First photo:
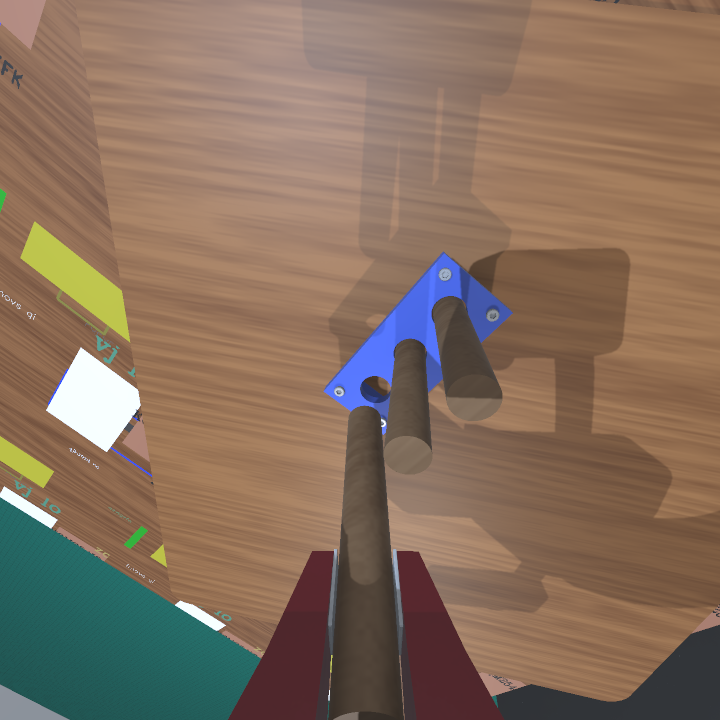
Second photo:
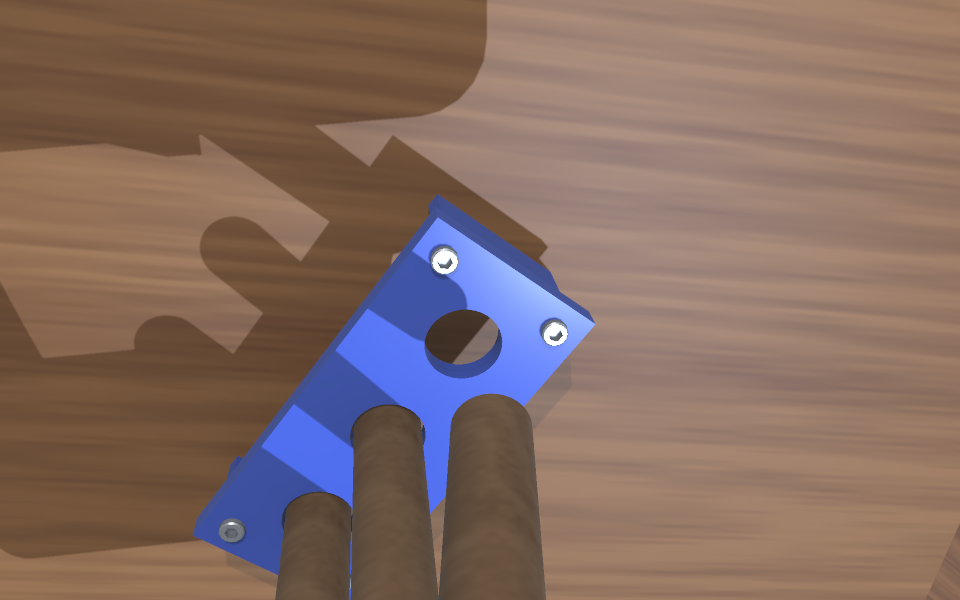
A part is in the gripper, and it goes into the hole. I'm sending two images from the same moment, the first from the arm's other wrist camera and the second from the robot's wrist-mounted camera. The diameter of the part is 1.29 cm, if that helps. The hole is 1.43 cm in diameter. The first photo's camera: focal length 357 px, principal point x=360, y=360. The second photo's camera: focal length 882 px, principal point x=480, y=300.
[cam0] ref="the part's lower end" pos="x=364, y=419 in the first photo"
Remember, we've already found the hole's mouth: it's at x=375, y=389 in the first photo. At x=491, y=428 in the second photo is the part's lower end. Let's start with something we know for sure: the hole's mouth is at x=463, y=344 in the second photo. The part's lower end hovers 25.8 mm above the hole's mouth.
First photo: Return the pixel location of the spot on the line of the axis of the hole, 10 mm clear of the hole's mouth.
x=373, y=401

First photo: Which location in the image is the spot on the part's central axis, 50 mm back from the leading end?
x=365, y=528

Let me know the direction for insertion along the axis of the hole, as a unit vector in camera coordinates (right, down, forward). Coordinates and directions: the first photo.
[0.14, -0.42, 0.90]

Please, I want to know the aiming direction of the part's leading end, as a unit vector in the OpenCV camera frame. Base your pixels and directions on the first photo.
[0.01, -0.43, 0.90]

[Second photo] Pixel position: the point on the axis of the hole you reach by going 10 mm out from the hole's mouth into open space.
x=469, y=372

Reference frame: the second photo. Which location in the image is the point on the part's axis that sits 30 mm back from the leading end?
x=492, y=562

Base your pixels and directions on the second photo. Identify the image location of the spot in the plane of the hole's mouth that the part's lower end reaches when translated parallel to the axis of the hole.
x=473, y=349

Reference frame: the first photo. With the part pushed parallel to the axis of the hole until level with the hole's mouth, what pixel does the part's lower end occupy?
x=371, y=387

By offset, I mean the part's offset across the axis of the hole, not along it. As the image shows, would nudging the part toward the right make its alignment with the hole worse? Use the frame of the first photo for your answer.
No

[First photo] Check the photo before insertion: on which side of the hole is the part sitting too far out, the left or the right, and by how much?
The left, 2.0 mm

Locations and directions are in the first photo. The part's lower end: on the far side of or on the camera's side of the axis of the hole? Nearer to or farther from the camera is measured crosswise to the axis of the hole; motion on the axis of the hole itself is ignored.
Camera's side

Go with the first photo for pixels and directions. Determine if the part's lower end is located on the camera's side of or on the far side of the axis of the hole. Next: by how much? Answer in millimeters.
Camera's side, 0.9 mm

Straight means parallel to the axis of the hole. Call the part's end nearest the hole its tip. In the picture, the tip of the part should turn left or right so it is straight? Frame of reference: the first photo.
right

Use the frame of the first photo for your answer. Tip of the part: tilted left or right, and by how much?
Left by 7°

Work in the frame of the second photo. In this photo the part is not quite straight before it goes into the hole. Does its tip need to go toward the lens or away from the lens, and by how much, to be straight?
Toward the lens, 2°

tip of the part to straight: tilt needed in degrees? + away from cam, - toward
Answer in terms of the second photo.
-2°
